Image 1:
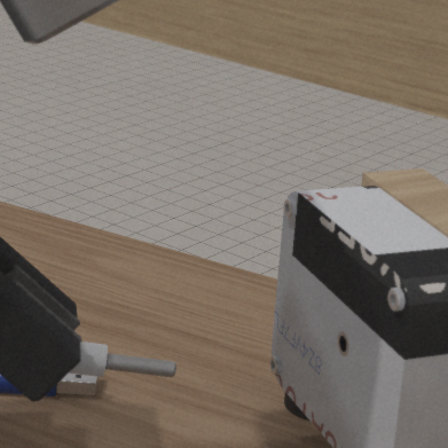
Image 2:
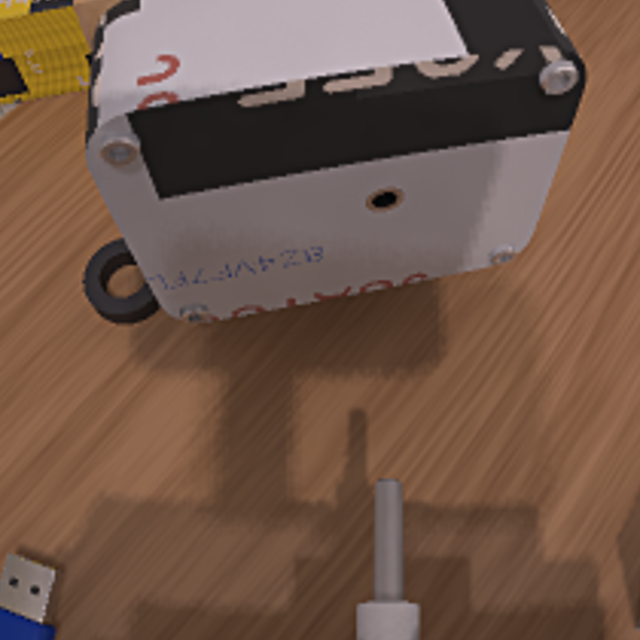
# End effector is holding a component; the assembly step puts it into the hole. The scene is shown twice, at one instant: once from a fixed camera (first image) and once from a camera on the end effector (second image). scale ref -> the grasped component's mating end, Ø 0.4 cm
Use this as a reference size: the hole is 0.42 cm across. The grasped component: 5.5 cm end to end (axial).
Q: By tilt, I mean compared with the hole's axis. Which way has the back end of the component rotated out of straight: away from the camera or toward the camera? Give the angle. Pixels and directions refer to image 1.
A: Away from the camera, 8.4°
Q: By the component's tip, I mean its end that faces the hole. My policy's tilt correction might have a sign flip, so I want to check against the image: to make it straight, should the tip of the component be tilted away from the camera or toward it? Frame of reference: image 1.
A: The tip should be tilted away from the camera.
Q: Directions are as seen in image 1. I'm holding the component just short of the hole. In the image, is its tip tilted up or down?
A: Down
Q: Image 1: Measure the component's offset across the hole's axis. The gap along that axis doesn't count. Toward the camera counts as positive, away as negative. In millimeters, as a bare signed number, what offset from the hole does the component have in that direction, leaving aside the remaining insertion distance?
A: -11.3
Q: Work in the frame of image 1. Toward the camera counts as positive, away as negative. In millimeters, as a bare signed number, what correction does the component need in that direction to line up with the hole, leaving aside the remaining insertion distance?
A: 11.3
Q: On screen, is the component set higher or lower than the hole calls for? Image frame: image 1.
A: lower
